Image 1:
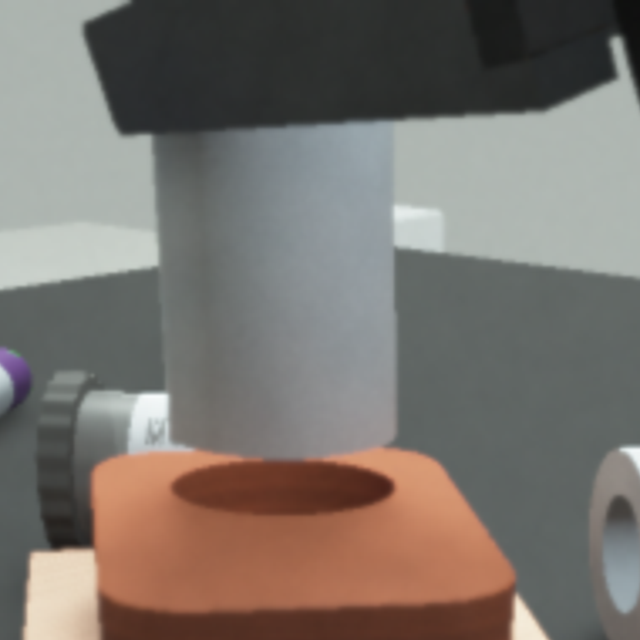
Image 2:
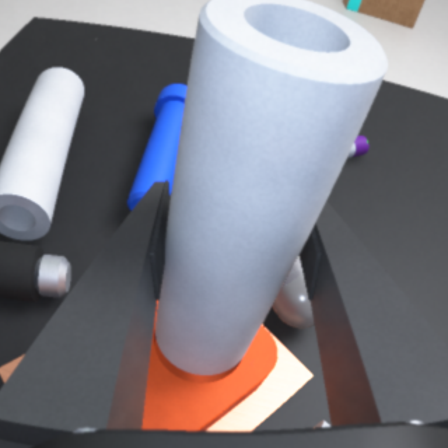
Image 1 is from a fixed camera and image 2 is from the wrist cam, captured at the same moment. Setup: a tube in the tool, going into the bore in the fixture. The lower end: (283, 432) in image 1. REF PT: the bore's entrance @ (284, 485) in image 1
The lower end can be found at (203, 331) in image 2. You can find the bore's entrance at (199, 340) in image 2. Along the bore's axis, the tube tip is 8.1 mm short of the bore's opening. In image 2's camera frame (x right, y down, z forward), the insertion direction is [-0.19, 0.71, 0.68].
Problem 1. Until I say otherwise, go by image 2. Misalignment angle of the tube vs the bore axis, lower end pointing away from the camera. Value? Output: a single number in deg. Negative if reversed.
-0.1
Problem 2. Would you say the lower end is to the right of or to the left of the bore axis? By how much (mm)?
0 mm
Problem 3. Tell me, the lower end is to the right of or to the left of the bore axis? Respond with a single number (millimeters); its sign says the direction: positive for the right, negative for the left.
0
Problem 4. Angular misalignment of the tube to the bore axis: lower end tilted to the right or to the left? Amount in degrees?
0.0°
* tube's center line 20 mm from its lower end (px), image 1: (278, 296)
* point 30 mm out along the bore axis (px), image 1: (278, 283)
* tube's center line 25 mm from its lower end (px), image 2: (214, 295)
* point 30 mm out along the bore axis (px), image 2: (212, 300)
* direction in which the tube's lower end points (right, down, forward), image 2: [-0.19, 0.71, 0.68]
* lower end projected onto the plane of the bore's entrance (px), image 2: (199, 340)
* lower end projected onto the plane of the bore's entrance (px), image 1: (284, 485)
